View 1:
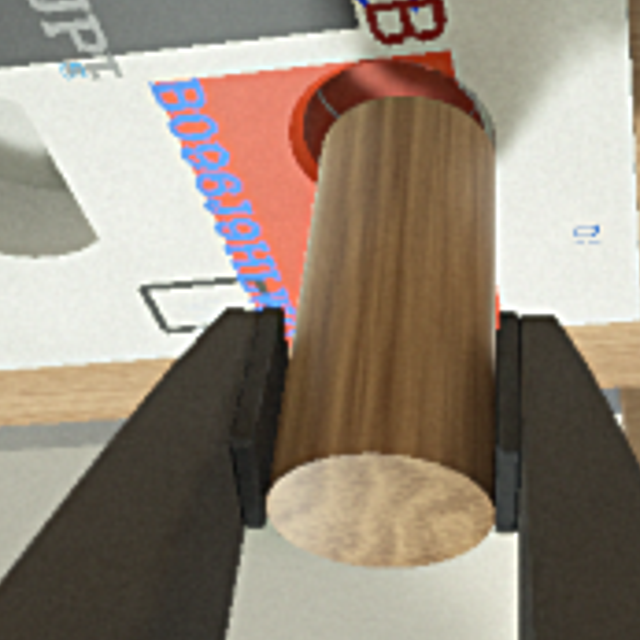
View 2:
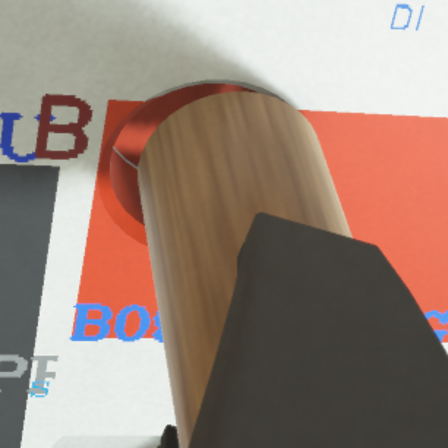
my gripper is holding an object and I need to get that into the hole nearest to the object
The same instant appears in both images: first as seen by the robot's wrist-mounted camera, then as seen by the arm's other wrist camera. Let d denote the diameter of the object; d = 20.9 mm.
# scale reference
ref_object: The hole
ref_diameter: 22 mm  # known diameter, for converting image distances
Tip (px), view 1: (409, 163)
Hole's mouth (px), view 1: (392, 142)
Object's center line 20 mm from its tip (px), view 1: (398, 289)
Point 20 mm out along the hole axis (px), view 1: (381, 266)
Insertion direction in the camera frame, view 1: [0.02, -0.75, 0.66]
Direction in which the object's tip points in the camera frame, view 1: [0.02, -0.75, 0.66]
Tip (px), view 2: (230, 168)
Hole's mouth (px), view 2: (207, 170)
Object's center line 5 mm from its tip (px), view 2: (237, 196)
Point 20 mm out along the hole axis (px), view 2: (234, 290)
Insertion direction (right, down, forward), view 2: [-0.17, -0.49, 0.86]
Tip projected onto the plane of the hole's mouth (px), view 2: (228, 159)
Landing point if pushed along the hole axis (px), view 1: (409, 154)
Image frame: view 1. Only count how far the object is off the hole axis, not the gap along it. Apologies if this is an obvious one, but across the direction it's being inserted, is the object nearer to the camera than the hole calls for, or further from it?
further
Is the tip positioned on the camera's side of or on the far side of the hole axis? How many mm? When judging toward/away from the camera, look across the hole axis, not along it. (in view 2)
0.8 mm to the camera's side
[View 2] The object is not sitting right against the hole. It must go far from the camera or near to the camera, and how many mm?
Far from the camera, by 0.8 mm.
